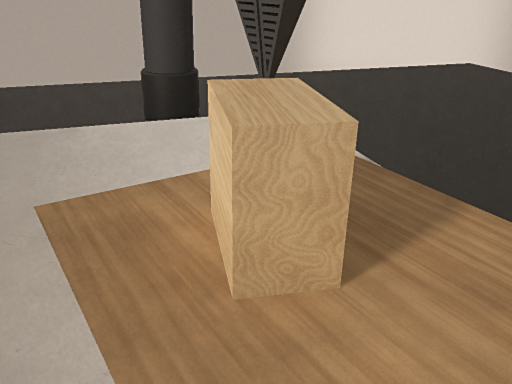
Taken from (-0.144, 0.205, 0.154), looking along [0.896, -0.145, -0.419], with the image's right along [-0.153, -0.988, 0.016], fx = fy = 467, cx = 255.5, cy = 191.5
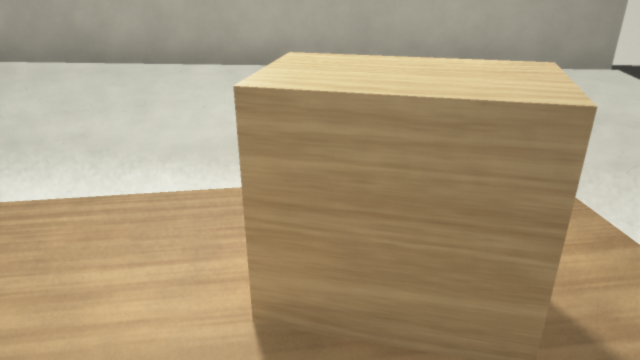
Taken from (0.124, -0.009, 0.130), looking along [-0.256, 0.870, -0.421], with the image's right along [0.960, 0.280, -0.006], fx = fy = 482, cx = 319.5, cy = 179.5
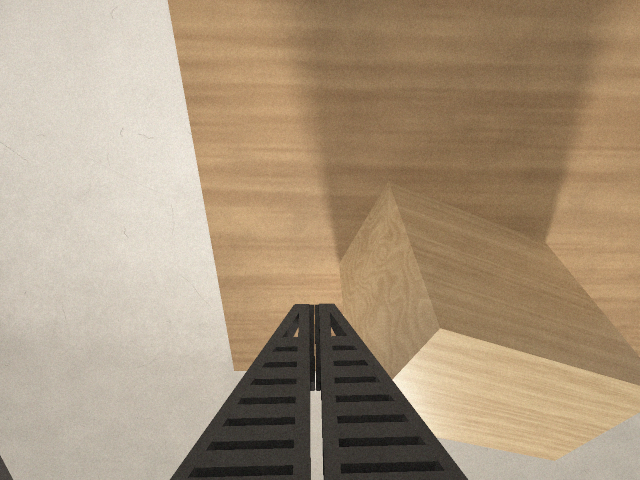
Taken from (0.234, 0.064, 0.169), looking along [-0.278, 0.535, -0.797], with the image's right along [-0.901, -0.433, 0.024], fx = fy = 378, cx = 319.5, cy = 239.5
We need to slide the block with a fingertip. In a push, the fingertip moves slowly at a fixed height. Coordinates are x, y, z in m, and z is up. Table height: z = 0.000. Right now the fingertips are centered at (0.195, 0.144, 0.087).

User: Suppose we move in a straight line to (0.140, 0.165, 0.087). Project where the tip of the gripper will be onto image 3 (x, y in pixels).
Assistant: (421, 383)

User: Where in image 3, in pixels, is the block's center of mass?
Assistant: (467, 314)

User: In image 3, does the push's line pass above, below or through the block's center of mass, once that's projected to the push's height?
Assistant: Below it

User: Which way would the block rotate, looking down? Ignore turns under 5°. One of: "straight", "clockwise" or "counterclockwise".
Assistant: counterclockwise

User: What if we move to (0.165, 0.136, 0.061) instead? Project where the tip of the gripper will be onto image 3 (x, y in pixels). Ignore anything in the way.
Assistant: (394, 266)

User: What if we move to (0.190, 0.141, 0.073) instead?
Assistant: (332, 275)

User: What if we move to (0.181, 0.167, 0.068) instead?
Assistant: (322, 318)

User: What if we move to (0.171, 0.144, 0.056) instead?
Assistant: (369, 267)

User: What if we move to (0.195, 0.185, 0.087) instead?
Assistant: (267, 378)

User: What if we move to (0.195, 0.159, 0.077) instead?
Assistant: (296, 313)

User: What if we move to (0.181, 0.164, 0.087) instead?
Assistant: (326, 356)

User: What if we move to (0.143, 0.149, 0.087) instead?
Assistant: (439, 359)
